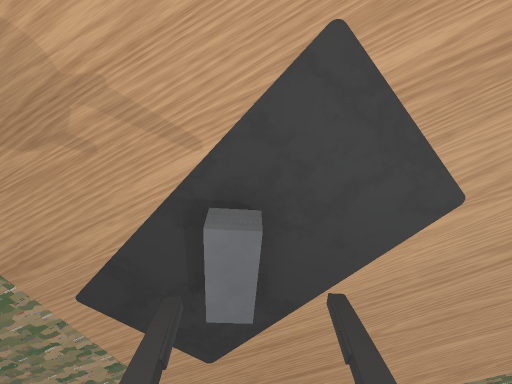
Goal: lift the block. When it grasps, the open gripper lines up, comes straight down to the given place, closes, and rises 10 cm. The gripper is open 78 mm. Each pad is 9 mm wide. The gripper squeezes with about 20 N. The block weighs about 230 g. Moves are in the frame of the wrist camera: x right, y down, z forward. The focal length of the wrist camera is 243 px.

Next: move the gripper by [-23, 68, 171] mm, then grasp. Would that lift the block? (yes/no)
yes

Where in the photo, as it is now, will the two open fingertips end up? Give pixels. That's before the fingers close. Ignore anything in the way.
[205, 294] and [268, 292]

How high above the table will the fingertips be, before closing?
6 mm

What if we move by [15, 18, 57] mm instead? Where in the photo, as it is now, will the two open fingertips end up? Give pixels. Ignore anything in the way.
[224, 291] and [325, 289]

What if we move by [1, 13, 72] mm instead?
[209, 278] and [303, 276]

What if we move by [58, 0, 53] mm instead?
[280, 269] and [383, 267]

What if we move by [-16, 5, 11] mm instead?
[160, 302] and [294, 298]

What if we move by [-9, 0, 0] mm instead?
[165, 301] and [310, 297]

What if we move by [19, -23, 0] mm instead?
[217, 258] and [362, 255]

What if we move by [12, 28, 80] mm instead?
[223, 292] and [313, 290]
